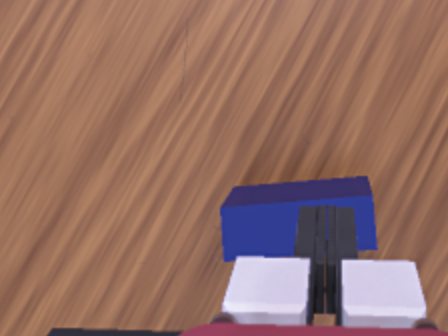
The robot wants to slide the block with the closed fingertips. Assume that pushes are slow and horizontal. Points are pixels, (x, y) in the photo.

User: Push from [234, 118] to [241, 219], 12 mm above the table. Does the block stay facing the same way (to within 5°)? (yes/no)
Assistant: no
